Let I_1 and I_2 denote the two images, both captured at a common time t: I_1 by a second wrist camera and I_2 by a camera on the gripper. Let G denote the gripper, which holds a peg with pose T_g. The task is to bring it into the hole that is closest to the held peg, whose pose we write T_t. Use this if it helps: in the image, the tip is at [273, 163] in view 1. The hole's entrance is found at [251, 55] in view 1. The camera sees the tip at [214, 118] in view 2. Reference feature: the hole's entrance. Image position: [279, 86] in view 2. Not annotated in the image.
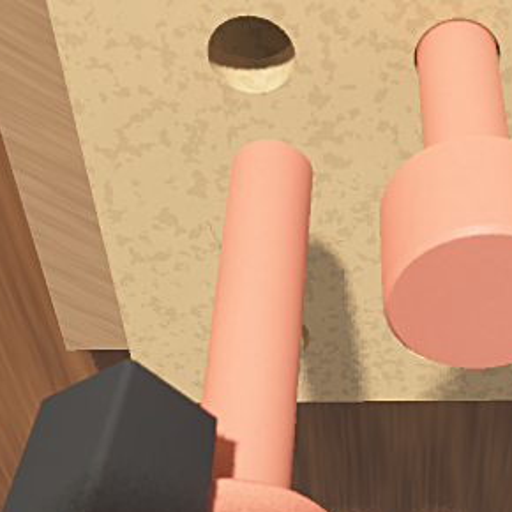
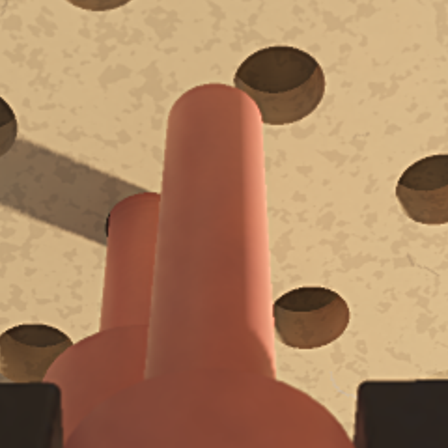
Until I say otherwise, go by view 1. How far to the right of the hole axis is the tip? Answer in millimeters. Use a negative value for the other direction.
+3
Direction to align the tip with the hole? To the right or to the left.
left
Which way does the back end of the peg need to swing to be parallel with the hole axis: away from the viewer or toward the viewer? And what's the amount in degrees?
4° toward
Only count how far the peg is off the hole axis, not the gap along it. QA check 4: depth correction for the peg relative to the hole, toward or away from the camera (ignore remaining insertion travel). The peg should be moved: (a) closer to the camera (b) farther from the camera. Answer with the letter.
a
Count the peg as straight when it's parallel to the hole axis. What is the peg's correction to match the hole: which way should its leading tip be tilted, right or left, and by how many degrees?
Left, 2 degrees
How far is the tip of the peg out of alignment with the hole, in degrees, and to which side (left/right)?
2 degrees, right
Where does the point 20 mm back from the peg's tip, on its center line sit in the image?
[258, 315]
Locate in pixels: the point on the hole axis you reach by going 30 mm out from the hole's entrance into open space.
[237, 262]
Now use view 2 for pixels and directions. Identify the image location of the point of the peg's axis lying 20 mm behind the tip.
[212, 249]
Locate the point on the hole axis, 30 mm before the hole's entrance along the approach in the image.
[304, 295]
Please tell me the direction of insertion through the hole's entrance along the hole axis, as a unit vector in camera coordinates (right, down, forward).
[-0.09, -0.49, 0.87]
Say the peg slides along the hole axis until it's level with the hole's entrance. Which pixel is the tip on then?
[213, 66]
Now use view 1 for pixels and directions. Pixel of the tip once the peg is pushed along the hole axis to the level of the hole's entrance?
[275, 108]
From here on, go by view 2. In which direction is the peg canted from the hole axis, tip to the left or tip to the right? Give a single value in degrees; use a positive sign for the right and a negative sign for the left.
+1
